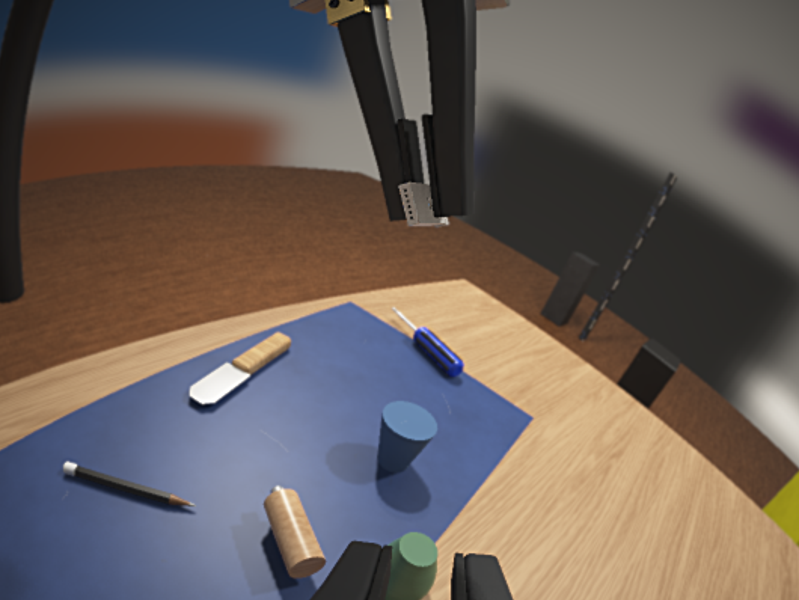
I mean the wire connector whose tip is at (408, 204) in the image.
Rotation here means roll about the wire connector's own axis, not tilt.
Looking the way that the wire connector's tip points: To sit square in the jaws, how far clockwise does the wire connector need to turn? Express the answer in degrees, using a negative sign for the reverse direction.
-10.2
